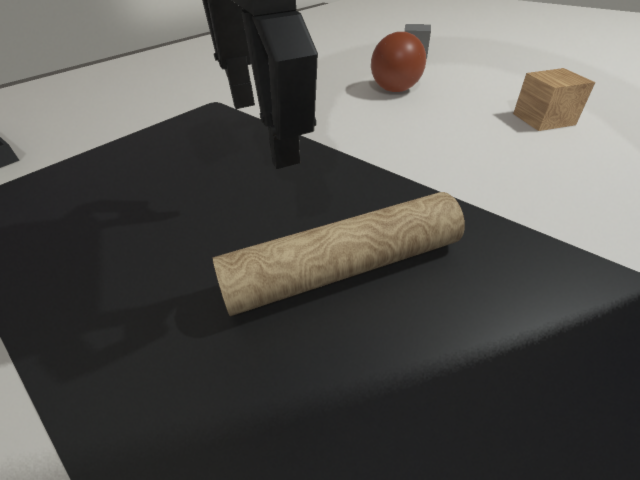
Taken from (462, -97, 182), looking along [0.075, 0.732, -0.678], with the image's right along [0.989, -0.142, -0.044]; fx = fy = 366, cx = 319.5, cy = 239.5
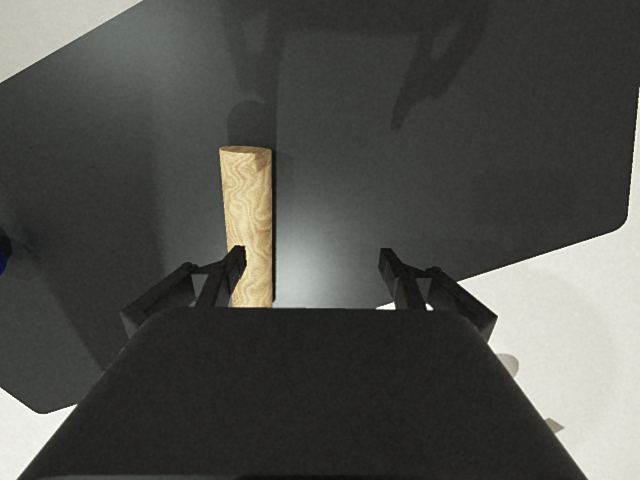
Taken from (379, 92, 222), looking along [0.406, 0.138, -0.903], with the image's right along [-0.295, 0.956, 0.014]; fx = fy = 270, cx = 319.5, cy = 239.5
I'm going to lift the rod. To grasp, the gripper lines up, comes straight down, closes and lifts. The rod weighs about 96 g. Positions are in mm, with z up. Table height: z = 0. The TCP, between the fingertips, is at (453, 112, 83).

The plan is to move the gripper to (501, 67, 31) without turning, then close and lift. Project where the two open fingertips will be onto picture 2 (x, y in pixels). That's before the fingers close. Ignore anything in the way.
(193, 260) and (290, 262)

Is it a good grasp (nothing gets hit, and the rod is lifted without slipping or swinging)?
No.

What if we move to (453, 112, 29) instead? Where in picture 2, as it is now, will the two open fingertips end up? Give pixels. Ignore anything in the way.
(262, 221) and (364, 223)

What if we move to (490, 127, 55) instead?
(265, 285) and (370, 286)

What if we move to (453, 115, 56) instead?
(260, 237) and (375, 239)

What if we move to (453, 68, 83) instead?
(168, 235) and (307, 238)

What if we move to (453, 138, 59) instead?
(291, 247) and (405, 249)

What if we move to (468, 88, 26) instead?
(228, 229) and (328, 231)

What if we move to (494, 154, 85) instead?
(296, 325) and (413, 326)
